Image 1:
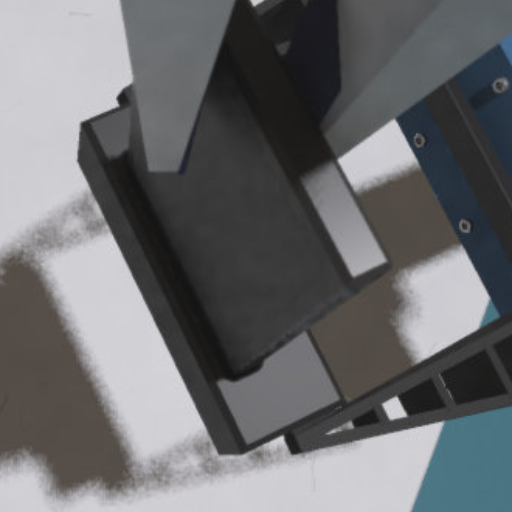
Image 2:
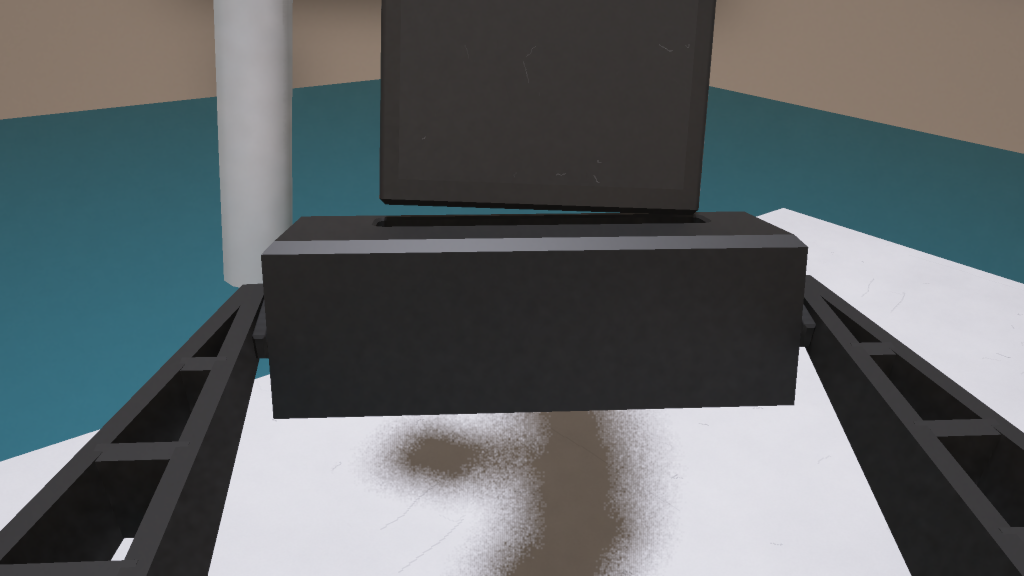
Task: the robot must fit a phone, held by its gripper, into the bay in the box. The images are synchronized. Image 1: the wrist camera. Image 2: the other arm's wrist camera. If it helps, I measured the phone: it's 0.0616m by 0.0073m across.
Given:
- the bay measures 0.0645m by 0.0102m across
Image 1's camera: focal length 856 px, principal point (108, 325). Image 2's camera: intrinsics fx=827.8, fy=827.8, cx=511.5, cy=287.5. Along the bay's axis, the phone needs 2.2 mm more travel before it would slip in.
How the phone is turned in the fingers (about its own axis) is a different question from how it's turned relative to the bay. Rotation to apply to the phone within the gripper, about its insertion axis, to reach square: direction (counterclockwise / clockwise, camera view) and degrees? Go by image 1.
clockwise, 25°
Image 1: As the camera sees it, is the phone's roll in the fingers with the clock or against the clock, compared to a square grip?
against the clock
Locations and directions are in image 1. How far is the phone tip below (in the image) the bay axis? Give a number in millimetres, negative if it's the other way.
1
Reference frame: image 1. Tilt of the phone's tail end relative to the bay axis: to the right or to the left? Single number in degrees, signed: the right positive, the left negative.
-4
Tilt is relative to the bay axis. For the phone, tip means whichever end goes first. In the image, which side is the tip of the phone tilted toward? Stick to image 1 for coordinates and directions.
Right
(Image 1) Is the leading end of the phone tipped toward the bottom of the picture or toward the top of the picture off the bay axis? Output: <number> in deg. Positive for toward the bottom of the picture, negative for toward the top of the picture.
1
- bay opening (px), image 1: (190, 259)
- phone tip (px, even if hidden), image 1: (192, 259)
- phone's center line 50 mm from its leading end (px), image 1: (217, 196)
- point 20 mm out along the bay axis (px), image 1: (204, 239)
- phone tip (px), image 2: (539, 208)
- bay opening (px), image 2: (542, 219)
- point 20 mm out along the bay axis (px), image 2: (543, 115)
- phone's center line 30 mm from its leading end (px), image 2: (547, 49)
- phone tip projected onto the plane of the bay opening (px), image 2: (539, 219)
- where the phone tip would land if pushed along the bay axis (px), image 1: (190, 261)
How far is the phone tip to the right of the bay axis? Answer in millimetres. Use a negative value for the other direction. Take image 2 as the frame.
-1
